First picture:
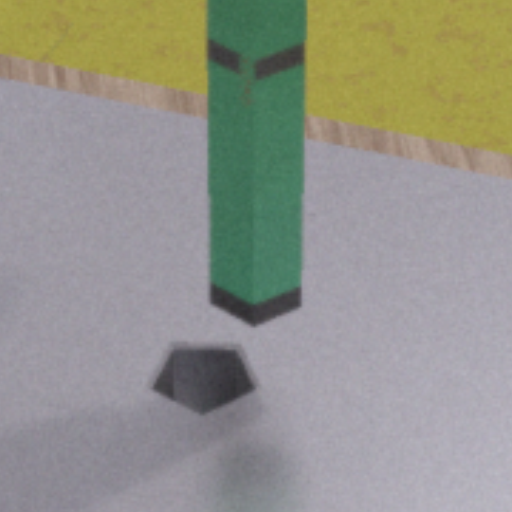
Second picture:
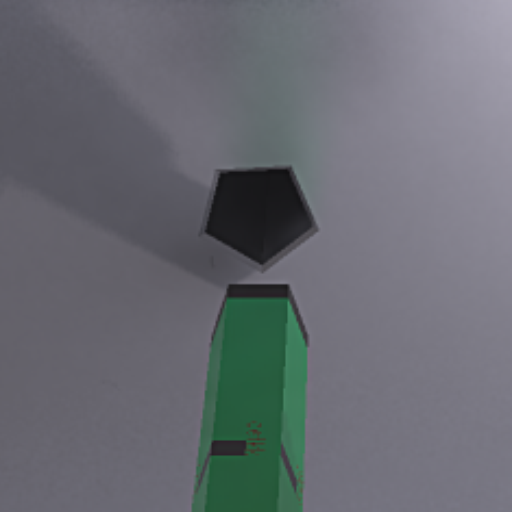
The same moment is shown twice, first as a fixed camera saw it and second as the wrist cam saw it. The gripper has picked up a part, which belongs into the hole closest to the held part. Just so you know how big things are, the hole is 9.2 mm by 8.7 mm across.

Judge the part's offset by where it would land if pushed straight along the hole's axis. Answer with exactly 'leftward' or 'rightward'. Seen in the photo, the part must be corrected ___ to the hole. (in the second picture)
leftward

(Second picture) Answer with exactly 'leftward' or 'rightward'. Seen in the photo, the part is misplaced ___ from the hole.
rightward

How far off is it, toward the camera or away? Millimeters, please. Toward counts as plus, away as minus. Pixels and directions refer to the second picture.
-4.7 mm

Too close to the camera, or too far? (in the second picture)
Too far.

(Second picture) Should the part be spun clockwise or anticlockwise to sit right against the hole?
anticlockwise
